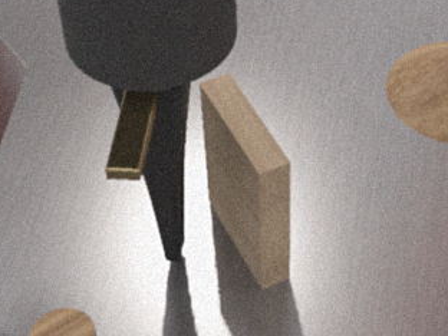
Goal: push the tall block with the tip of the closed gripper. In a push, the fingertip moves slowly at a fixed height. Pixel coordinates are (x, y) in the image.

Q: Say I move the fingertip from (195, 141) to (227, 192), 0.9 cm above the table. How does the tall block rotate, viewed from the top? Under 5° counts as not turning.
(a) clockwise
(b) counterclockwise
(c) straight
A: c
